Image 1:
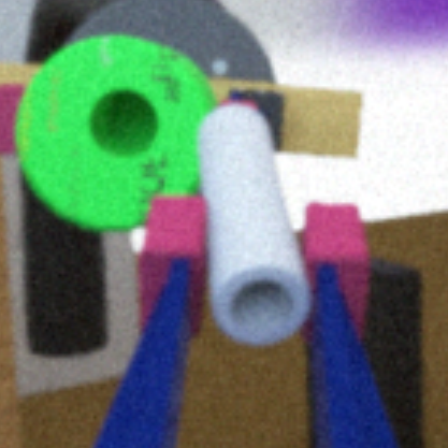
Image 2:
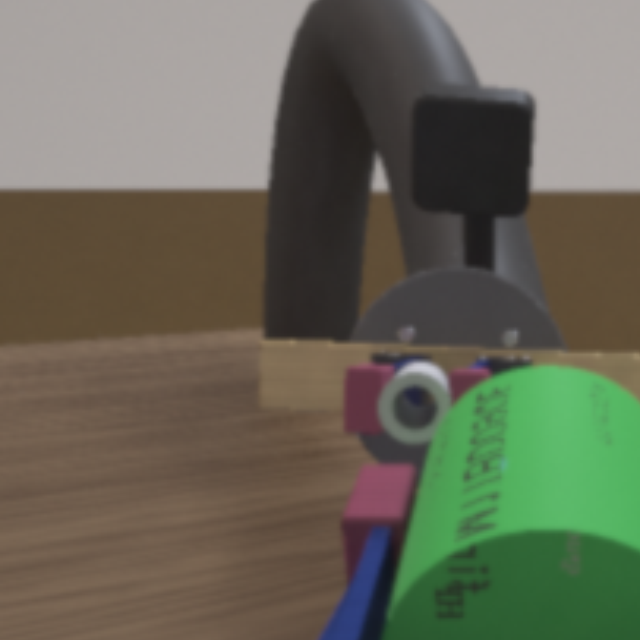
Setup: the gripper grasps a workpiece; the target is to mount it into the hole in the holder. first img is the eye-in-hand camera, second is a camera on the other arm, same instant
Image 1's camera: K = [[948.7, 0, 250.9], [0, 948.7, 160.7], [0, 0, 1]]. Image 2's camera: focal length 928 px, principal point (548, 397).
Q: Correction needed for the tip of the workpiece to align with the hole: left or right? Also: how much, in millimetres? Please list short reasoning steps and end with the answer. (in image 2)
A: Leading end at (414, 407), hole at (536, 458)
Gap along the axis ≈ 19.8 mm
Pushed straight in, it lands at (399, 458)
Its miss has a component of 135.7 px left
Scale that way ≈ 6.0 px/mm
Offset = 135.7 / 6.0 = 22.6 mm
=> 22.6 mm right
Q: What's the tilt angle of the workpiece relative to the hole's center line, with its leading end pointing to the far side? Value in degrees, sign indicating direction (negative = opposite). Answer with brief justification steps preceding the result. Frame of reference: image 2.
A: Leading end at (414, 407)
50 mm back along its center line: (420, 390)
If it were straight, that would be at (442, 316)
The difference has a component of 70.7 px to the far side
At about 3.88 px/mm, that's 70.7 / 3.88 = 18.2 mm
Its rear end leans asin(18.2 / 50) = 21° that way, so its leading end points to the near side
=> -21
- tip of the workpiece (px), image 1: (233, 138)
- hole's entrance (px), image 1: (123, 123)
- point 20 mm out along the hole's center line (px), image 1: (109, 129)
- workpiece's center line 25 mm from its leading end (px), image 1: (244, 204)
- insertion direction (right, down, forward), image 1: [0.00, -0.10, 1.00]
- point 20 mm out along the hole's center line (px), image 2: (538, 407)
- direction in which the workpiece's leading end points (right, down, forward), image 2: [0.12, 0.07, -0.99]
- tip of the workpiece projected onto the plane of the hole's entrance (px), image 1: (235, 131)
